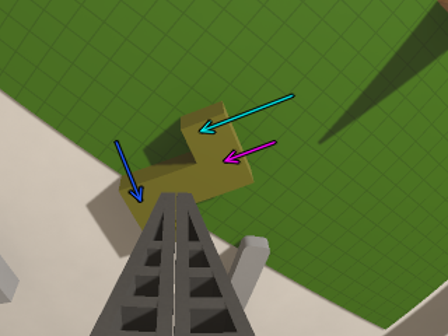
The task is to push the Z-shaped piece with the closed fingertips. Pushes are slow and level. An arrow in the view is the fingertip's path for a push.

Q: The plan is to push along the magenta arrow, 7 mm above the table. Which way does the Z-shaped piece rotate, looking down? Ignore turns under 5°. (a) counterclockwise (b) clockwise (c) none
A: c
